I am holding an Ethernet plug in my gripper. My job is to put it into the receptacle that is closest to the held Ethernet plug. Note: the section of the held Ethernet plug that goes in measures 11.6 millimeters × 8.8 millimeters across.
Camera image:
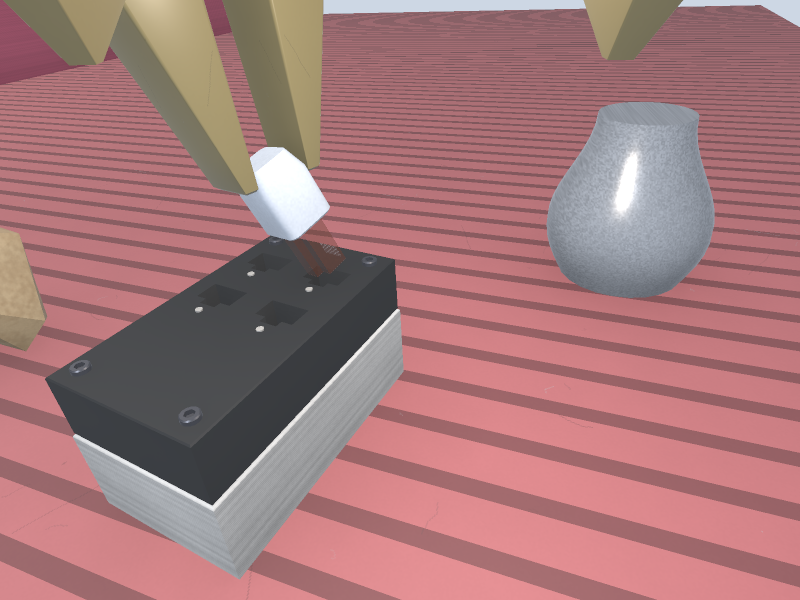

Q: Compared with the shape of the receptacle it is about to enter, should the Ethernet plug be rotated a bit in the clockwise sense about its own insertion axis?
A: No
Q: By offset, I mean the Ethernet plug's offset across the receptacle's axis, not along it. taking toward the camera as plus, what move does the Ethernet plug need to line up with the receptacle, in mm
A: +1 mm
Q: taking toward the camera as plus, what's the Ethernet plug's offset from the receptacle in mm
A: -1 mm
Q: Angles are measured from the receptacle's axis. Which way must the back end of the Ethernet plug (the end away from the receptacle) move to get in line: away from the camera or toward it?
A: Away from the camera
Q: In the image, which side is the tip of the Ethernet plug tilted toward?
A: Right
